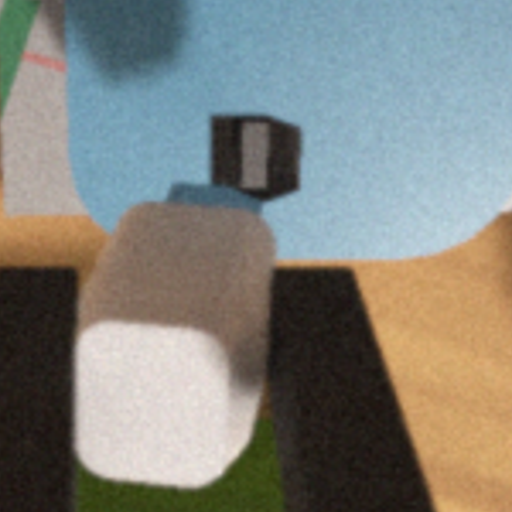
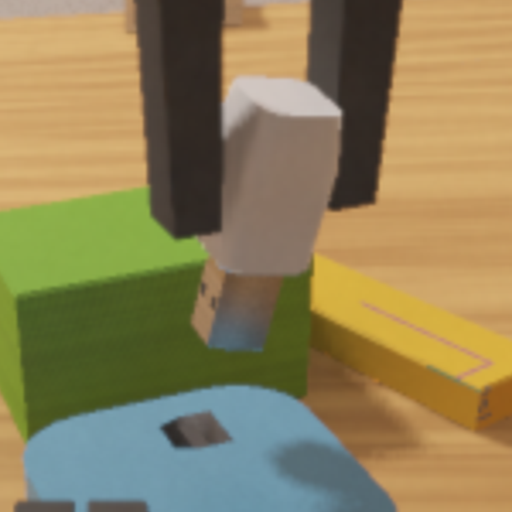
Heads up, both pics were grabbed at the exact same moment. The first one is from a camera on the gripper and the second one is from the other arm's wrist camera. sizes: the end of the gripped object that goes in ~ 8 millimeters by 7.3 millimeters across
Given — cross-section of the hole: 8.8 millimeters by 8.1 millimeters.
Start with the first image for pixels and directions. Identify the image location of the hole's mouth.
(255, 160)

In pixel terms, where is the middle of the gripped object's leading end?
(217, 230)

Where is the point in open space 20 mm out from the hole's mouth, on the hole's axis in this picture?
(273, 271)

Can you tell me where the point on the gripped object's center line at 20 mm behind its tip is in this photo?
(177, 334)

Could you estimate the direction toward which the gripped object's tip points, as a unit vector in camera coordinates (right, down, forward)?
[0.19, -0.42, 0.89]

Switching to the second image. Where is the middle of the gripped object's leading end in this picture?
(224, 334)

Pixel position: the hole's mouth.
(194, 431)

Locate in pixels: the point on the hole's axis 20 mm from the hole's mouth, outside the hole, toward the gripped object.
(193, 295)

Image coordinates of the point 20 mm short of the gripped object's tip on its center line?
(263, 188)

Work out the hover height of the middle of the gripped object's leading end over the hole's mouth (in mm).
14

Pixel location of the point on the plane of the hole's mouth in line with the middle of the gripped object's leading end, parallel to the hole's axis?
(223, 426)

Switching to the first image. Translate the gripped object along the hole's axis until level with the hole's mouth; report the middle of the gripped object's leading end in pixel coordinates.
(208, 156)

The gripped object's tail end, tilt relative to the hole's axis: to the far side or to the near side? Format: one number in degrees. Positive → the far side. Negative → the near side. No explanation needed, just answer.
-8

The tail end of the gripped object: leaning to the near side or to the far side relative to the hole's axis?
Near side

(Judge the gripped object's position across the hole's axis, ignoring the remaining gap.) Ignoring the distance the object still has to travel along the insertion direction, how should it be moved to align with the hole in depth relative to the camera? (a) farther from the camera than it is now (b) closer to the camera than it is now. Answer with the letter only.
a

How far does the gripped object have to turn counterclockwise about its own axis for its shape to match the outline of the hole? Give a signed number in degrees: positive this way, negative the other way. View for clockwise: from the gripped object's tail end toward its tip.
1

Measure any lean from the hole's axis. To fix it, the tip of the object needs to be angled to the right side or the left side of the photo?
It needs to be angled to the left side.

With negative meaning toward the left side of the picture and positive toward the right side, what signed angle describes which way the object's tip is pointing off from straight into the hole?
+10°
